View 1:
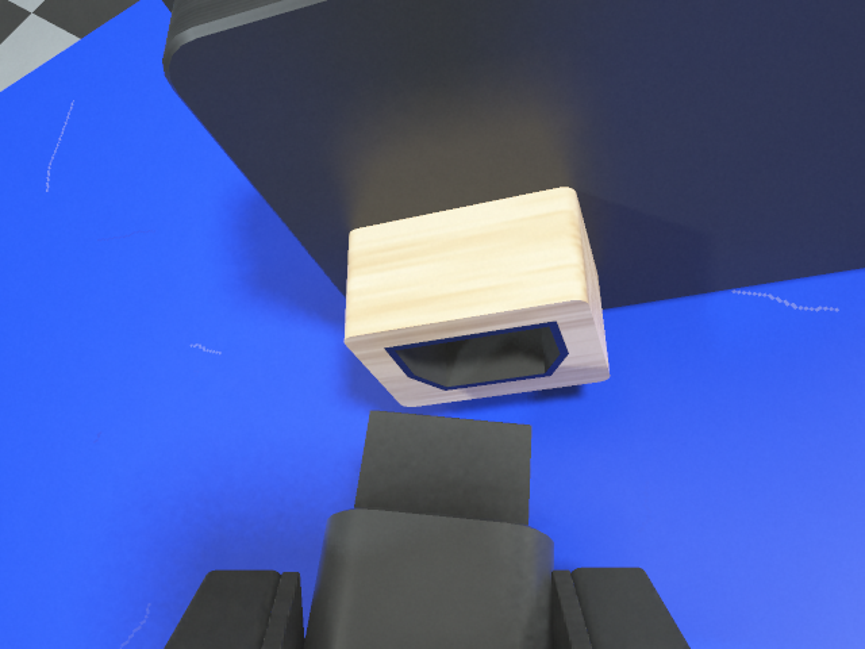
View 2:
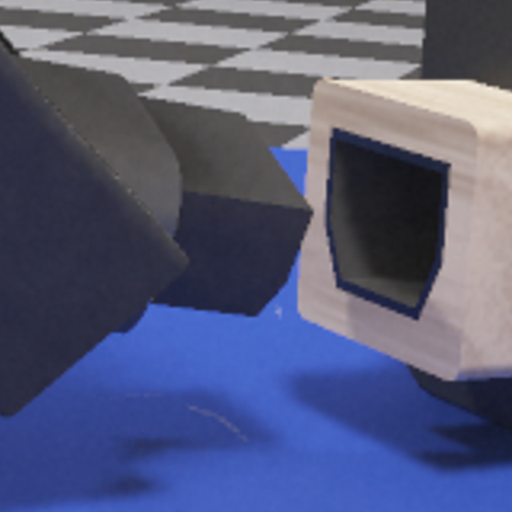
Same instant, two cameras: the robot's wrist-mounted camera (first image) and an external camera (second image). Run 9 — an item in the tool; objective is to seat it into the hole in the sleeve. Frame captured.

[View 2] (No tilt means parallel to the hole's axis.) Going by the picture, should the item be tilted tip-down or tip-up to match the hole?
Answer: tip-up
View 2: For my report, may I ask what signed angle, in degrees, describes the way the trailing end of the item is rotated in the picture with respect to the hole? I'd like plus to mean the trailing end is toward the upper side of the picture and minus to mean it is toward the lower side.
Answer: +9.4°
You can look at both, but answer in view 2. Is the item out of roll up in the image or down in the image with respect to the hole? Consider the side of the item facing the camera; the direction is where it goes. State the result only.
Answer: down
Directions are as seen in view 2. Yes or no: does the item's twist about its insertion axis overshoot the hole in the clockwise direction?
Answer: Yes
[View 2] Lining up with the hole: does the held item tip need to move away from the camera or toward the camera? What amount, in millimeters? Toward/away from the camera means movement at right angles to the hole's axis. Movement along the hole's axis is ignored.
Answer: toward, 5.1 mm
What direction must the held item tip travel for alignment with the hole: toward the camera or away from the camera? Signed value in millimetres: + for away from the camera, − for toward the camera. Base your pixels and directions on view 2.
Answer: -5.1
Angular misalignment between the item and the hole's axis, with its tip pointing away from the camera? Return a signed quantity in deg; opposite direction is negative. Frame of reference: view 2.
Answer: -2.0
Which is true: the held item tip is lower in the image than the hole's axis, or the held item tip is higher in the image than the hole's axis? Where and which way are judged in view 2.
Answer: higher
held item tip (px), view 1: (449, 441)
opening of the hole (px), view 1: (483, 360)
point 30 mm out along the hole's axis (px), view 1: (492, 586)
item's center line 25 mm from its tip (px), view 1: (430, 634)
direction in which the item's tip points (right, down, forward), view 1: [0.10, -0.82, 0.56]
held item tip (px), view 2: (257, 221)
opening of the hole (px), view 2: (382, 224)
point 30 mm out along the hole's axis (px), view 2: (94, 234)
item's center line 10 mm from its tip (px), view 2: (161, 207)
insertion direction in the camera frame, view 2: [0.78, 0.02, 0.62]
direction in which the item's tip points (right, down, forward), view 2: [0.80, 0.18, 0.57]
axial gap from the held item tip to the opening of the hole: 10.9 mm
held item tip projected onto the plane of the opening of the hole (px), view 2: (356, 218)
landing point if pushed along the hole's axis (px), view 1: (447, 366)
